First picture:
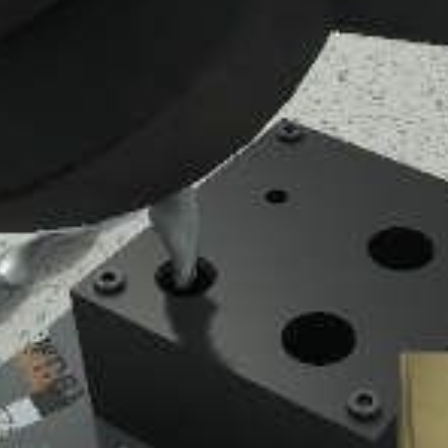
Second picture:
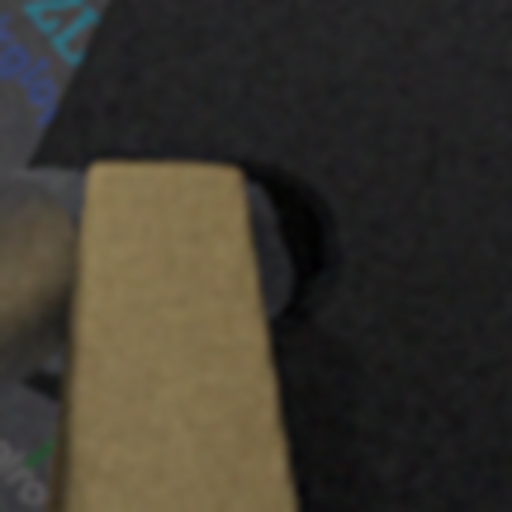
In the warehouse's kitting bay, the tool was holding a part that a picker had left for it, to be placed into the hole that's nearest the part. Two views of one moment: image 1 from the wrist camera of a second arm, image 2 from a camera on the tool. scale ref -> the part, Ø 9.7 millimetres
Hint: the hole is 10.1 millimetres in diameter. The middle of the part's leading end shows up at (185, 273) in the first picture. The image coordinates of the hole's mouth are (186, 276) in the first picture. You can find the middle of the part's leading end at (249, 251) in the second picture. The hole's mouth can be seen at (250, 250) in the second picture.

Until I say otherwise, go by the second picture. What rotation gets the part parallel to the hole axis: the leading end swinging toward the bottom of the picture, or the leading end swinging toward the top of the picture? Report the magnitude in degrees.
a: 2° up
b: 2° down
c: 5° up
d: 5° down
c
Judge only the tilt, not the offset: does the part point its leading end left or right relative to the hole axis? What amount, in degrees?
6° right
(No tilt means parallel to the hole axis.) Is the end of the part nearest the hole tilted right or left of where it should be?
right
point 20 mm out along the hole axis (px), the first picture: (178, 195)
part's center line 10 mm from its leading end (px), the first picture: (177, 231)
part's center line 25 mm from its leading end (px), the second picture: (162, 260)
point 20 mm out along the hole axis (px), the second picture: (218, 287)
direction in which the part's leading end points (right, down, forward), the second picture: [0.13, 0.09, 0.99]
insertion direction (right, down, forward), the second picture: [0.02, 0.00, 1.00]
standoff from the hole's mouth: 0.7 mm
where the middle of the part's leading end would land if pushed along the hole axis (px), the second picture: (250, 250)
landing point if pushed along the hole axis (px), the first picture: (186, 276)
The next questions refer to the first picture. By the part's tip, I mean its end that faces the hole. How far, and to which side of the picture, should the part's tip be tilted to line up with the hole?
4° to the left
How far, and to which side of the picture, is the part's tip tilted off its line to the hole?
4° to the right
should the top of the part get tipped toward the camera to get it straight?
yes
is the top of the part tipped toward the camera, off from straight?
no
